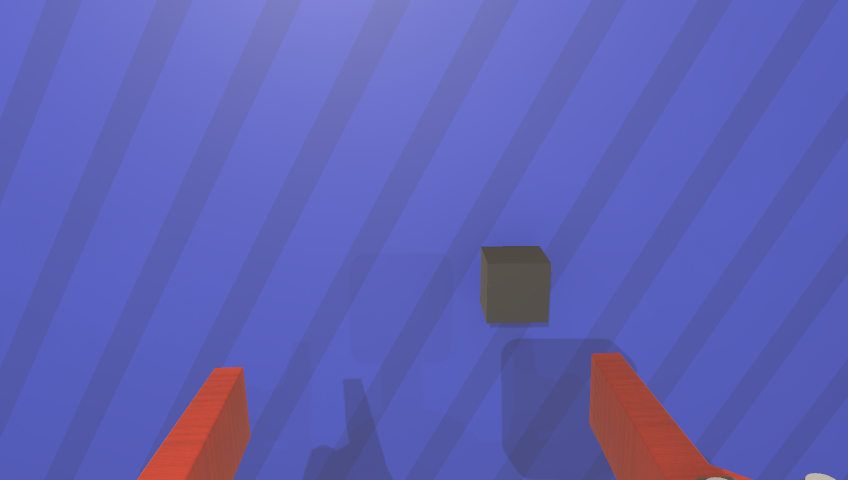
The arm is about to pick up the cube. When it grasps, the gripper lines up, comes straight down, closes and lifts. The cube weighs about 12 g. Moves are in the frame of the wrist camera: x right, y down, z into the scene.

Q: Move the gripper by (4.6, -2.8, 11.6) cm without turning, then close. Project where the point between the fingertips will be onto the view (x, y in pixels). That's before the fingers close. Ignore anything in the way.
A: (538, 257)

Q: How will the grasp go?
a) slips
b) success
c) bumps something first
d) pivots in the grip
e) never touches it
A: b

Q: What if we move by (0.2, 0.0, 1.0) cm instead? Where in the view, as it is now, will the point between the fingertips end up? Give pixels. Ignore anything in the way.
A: (429, 386)

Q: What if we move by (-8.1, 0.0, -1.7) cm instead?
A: (11, 415)
